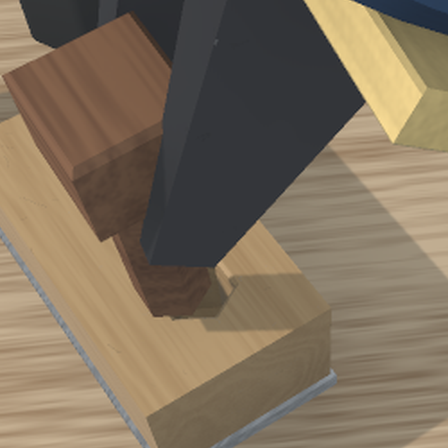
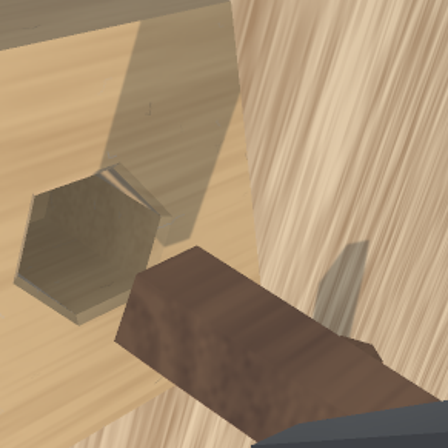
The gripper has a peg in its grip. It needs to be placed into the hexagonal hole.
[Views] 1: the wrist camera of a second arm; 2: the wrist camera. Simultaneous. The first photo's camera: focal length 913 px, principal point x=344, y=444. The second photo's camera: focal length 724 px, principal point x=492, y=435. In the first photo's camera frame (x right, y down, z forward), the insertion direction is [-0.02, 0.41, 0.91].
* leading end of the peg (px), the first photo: x=173, y=286
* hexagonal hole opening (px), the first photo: x=194, y=286
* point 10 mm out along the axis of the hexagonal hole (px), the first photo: x=187, y=254
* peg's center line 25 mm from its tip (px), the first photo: x=144, y=205
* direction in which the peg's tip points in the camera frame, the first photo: [0.00, 0.34, 0.94]
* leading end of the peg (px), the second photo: x=174, y=309
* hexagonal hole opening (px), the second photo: x=98, y=247
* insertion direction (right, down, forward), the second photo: [-0.80, -0.51, 0.31]
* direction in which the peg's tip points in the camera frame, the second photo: [-0.82, -0.52, 0.22]
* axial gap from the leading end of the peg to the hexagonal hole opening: 7 mm
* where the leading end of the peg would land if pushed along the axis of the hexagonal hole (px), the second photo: x=130, y=279
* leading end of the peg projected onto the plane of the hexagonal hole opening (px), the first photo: x=178, y=306
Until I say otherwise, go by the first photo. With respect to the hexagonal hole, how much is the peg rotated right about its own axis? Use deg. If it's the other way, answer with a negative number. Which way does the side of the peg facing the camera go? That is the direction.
-2
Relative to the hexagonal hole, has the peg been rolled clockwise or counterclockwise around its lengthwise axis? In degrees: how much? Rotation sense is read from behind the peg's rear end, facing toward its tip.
2° clockwise
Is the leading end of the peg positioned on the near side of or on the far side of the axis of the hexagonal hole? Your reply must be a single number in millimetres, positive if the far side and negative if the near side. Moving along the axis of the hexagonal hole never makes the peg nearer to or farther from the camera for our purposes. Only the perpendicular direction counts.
-4
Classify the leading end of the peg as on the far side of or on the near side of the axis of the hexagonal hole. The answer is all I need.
near side
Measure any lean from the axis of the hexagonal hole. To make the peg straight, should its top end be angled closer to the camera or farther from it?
It should be angled farther from the camera.
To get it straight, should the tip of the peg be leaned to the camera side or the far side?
Lean it 4° to the camera side.
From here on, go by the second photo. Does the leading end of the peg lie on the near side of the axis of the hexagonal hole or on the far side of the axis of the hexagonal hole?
far side
